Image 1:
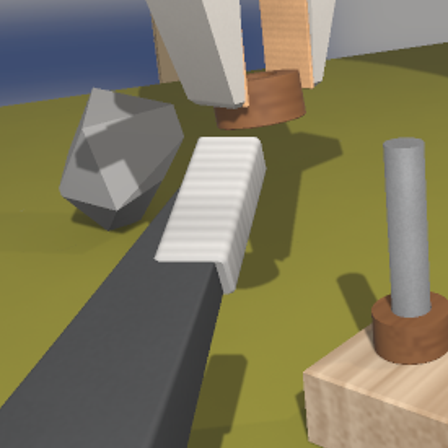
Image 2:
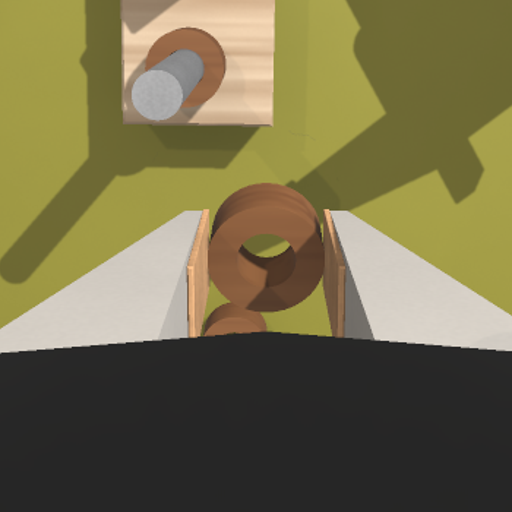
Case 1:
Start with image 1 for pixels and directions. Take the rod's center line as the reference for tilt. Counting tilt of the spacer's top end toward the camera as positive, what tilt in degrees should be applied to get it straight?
4.5°

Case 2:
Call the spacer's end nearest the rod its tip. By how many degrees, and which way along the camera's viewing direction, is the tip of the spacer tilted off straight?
4.5° toward the camera

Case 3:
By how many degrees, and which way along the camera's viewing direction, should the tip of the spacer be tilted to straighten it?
4.5° away from the camera

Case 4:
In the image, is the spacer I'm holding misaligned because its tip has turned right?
Yes

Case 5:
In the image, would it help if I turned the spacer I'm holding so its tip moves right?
No

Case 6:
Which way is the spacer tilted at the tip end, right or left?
Right

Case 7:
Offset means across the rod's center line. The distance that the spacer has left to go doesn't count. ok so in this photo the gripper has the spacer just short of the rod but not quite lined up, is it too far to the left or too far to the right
too far to the left
